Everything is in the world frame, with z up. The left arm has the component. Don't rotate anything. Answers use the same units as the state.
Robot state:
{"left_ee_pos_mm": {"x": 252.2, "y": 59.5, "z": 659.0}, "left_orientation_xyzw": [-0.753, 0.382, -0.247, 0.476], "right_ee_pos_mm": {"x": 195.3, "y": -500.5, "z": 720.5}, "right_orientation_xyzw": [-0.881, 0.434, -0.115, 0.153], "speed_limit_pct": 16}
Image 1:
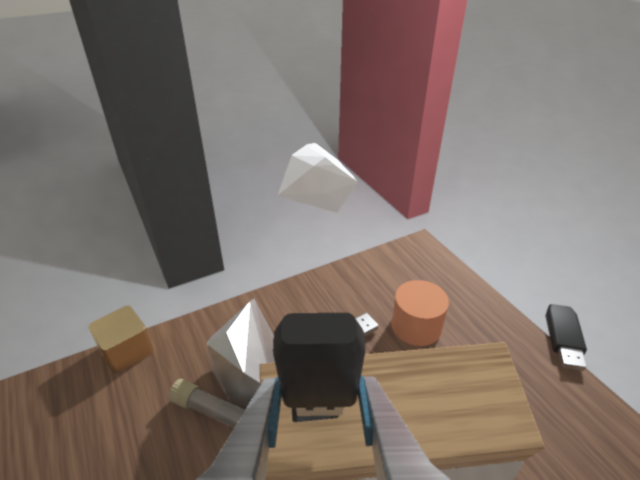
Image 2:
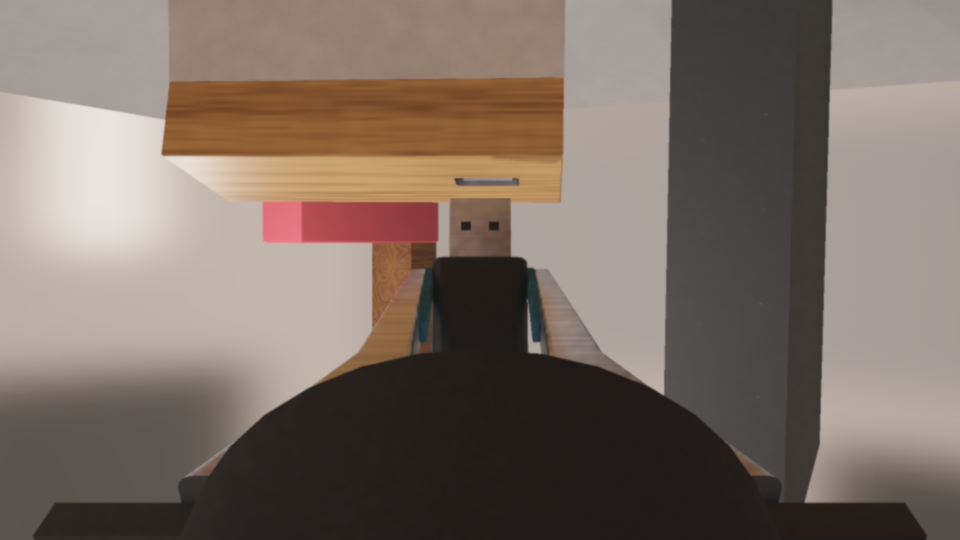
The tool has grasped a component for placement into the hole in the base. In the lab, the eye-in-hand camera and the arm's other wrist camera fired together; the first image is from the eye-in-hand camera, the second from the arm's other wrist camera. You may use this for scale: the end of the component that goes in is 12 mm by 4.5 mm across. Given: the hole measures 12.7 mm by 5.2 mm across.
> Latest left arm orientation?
[-0.753, 0.382, -0.247, 0.476]
